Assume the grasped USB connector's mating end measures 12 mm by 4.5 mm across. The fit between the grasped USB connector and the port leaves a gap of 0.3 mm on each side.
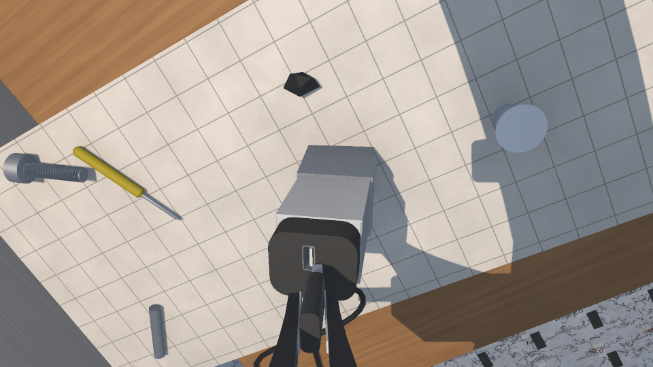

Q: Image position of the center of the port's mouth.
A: x=308, y=258
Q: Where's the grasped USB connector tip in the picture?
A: x=318, y=275
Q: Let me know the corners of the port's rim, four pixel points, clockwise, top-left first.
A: x=303, y=246, x=313, y=247, x=314, y=270, x=303, y=269
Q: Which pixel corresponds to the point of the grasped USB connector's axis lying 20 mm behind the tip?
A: x=314, y=298
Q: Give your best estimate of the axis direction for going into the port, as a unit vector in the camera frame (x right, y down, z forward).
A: [0.17, -0.38, 0.91]
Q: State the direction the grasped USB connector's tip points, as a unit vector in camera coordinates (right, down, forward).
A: [0.06, -0.27, 0.96]
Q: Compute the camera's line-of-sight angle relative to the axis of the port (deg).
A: 34.1
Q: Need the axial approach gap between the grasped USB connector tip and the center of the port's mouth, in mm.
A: 3
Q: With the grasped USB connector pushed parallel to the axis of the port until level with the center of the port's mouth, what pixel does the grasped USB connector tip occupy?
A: x=319, y=272
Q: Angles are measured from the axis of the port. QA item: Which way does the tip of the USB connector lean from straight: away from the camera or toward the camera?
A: The tip leans 8.3° away from the camera.
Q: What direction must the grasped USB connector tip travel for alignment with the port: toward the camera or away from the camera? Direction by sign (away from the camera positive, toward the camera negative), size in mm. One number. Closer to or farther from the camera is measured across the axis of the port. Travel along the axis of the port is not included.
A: -6
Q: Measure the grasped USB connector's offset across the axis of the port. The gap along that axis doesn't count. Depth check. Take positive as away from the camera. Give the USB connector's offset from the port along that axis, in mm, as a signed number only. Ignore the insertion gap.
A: +6
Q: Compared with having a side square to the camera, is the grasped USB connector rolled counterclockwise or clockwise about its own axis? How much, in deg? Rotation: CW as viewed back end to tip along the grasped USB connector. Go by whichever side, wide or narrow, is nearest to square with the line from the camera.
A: 9.4° counterclockwise
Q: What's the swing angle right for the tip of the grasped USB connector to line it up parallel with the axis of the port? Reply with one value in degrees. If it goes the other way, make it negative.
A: 4.1
